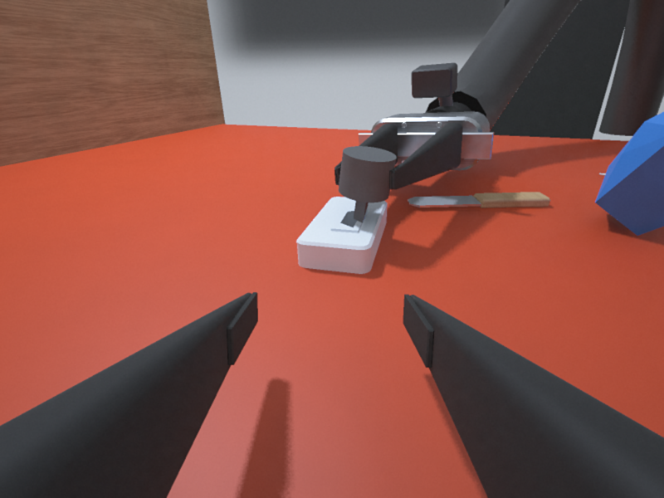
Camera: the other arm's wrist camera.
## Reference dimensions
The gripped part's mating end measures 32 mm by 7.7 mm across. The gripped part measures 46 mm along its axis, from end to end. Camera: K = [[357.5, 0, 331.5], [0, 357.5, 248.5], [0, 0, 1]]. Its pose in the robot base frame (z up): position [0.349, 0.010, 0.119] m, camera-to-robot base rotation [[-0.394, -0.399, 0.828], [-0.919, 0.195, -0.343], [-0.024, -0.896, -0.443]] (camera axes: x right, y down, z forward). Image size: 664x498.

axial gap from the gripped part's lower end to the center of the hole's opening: 2 mm
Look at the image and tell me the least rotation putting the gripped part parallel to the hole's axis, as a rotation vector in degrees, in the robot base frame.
[-5, 6, 0]
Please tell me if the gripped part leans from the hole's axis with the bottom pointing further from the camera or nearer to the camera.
further
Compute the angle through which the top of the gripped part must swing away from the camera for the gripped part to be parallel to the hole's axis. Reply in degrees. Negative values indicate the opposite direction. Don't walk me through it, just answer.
3
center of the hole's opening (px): (351, 217)
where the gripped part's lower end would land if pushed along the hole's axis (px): (360, 216)
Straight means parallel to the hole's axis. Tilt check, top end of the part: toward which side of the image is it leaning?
Right
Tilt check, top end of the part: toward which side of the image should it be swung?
Left
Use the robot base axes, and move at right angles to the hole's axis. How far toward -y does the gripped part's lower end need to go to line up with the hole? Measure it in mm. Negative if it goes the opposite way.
-7
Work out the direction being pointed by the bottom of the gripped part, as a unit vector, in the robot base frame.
[0.11, 0.09, -0.99]
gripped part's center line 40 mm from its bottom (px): (368, 161)
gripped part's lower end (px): (360, 214)
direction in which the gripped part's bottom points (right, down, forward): [-0.10, 0.86, 0.50]
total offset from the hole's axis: 7 mm
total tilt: 8°
